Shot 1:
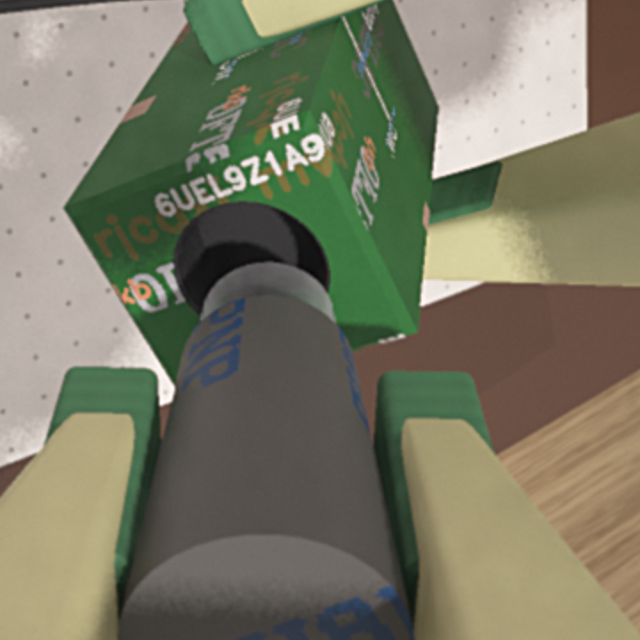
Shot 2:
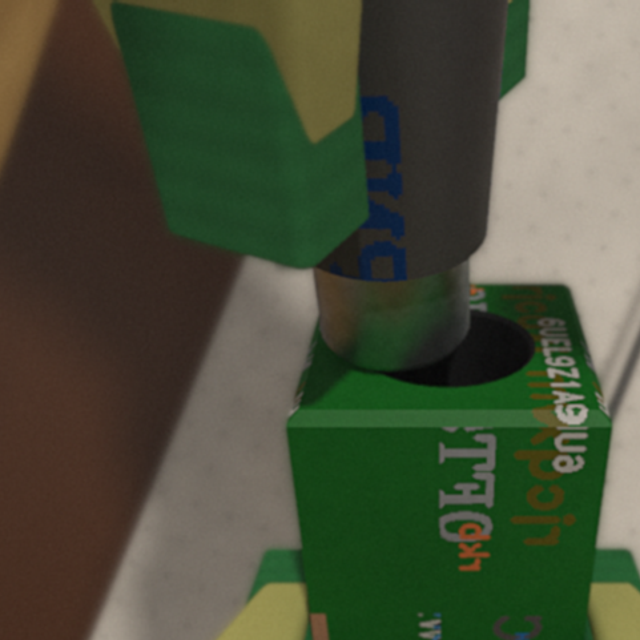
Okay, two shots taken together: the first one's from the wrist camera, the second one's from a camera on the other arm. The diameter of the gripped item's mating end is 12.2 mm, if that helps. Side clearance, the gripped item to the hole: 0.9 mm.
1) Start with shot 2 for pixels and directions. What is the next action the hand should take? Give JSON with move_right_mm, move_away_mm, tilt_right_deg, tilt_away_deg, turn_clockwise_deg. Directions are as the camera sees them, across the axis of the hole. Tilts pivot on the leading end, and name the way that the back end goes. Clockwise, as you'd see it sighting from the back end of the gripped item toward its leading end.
{"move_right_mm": 4.3, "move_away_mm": -0.2, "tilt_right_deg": 1, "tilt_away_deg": 10, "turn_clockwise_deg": 0}
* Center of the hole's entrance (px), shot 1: (250, 272)
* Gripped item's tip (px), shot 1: (268, 318)
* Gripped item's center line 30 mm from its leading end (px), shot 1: (266, 537)
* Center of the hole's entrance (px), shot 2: (447, 344)
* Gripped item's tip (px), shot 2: (395, 326)
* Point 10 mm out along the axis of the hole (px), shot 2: (447, 225)
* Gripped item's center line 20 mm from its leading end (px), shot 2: (379, 71)
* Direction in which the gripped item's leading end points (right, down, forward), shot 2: [0.00, 0.70, 0.72]
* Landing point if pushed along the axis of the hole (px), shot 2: (395, 343)
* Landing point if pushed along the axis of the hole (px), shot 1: (270, 309)
